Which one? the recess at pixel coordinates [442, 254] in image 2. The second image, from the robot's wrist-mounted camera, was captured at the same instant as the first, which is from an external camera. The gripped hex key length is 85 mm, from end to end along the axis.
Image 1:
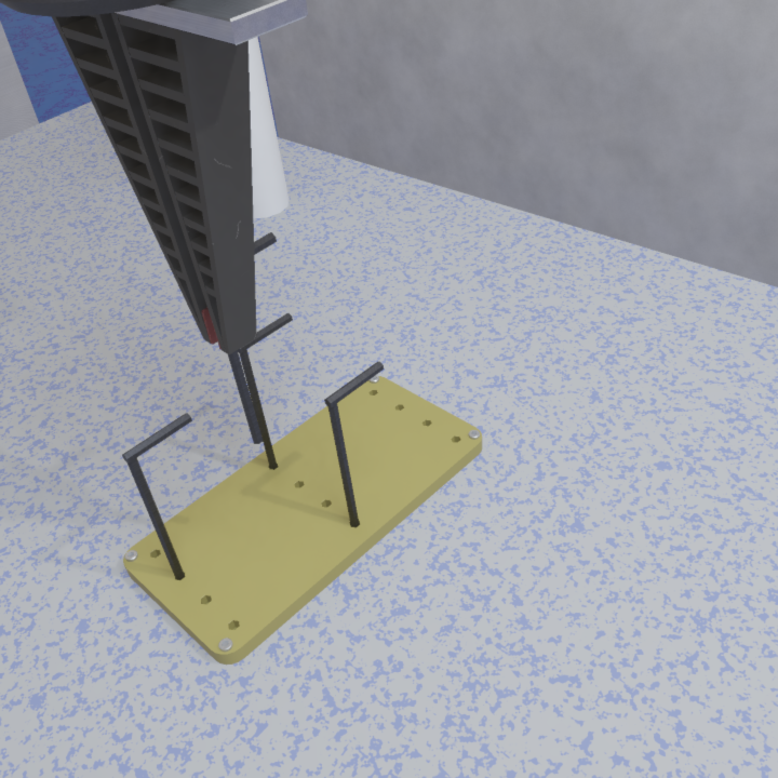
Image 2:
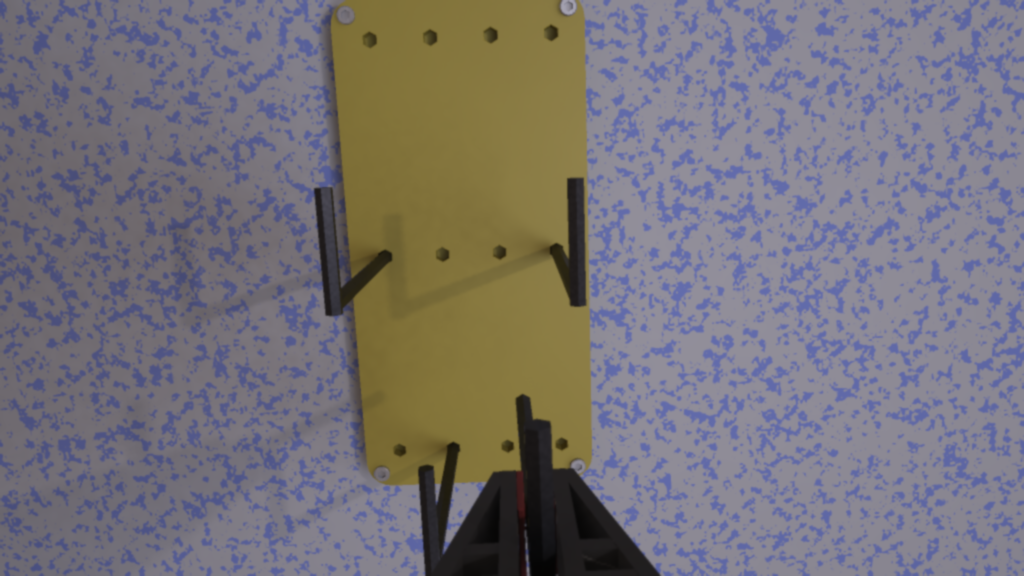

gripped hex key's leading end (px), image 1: (258, 441)
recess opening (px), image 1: (299, 484)
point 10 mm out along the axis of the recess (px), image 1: (295, 470)
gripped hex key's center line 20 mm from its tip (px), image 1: (247, 405)
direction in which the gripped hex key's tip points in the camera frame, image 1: [0.10, 0.74, 0.66]
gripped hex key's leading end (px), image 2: (522, 401)
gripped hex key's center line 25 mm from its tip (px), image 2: (527, 440)
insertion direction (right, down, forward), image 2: [-0.01, -0.20, 0.98]
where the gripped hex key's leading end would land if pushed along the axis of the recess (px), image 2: (518, 334)
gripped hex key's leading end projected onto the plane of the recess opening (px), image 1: (287, 547)

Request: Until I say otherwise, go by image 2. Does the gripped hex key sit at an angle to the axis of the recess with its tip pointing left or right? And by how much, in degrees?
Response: 1° left

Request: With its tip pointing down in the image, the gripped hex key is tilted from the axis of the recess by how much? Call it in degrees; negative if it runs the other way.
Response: -1

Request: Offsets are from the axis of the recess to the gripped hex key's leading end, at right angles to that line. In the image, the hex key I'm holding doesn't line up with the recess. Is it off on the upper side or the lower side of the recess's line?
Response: lower
